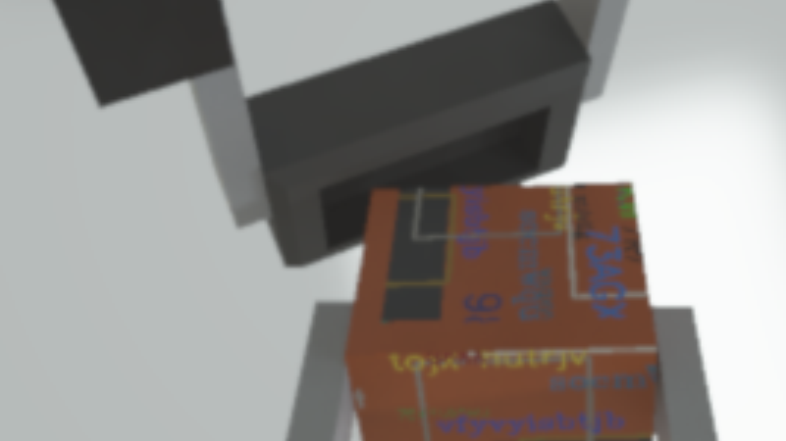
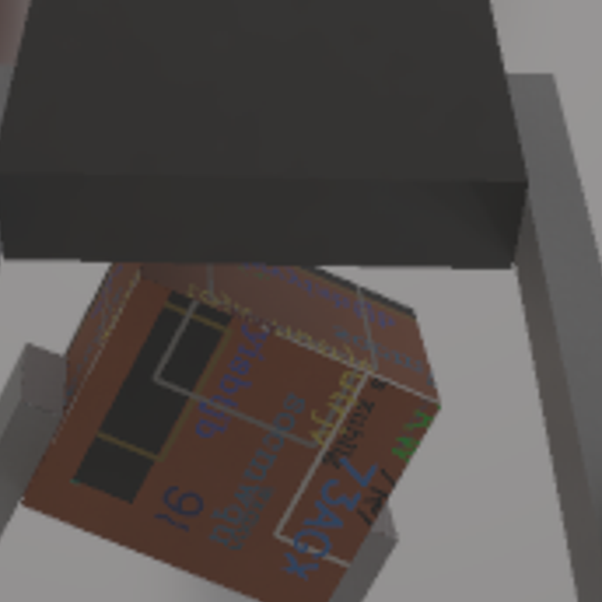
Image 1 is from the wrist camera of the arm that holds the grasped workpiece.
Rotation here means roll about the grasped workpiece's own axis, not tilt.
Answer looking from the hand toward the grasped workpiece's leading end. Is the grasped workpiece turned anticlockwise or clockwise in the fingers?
anticlockwise
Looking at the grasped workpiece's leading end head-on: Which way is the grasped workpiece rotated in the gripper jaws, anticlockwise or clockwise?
clockwise
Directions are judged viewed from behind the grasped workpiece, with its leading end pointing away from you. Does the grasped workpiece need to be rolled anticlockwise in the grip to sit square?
no
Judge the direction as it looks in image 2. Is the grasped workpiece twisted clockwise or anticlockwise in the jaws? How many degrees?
3 degrees clockwise
